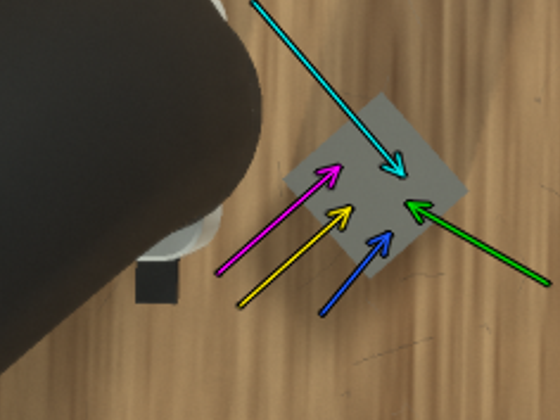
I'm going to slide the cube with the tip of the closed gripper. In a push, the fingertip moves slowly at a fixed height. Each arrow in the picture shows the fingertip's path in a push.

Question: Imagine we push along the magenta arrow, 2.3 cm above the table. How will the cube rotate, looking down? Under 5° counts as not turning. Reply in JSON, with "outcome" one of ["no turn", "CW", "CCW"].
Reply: {"outcome": "CW"}
